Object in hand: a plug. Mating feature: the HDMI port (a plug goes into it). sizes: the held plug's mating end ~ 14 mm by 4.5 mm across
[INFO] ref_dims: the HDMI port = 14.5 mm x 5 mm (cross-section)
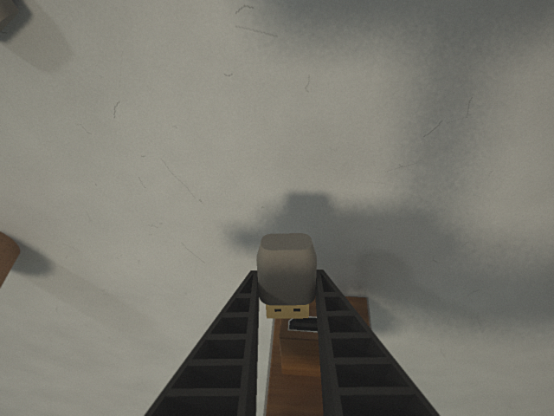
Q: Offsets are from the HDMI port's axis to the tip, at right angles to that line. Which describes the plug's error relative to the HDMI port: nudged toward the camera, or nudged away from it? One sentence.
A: It's nudged toward the camera.
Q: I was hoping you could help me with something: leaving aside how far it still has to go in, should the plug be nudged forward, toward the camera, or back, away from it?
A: back
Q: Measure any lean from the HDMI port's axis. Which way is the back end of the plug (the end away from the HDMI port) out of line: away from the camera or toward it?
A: Away from the camera
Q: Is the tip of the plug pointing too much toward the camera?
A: Yes
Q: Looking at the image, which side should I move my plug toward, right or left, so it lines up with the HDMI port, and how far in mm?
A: Right, 7.8 mm
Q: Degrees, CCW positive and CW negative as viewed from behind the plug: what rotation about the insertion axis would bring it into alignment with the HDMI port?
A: -5°
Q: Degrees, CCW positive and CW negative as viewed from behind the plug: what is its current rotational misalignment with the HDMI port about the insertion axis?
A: 5°
